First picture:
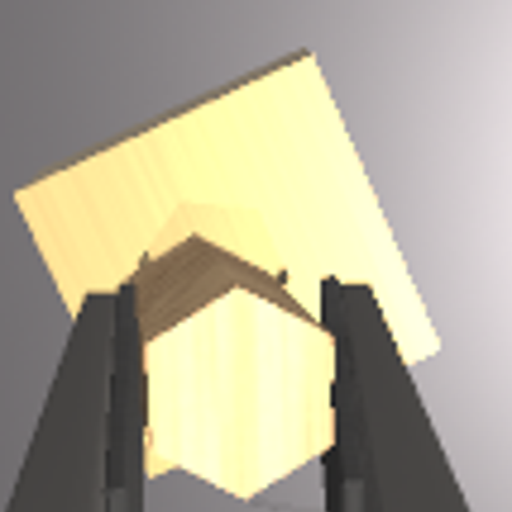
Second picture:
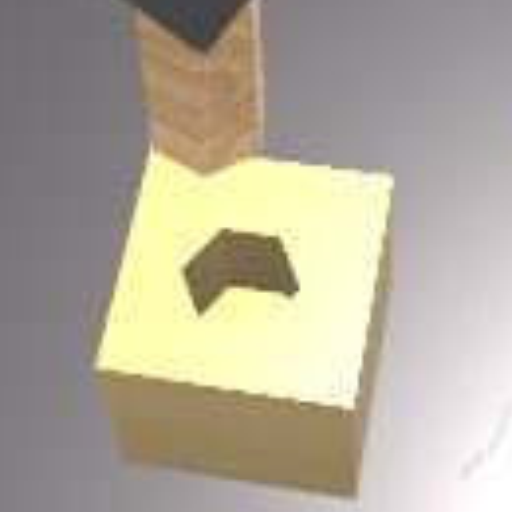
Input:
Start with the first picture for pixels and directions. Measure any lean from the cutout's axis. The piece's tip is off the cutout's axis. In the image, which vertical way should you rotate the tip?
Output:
Up

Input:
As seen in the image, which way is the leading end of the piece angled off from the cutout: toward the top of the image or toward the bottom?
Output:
bottom

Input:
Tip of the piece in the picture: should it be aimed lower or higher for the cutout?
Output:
higher

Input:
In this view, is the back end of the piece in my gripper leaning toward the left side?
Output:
No

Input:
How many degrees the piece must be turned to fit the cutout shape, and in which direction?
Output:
23° counterclockwise

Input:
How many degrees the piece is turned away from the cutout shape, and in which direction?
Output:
23° clockwise

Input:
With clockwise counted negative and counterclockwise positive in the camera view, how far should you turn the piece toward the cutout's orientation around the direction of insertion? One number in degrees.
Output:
+23°

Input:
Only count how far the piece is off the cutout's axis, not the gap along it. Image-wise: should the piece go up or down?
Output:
Down

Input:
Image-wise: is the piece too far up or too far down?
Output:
Too far up
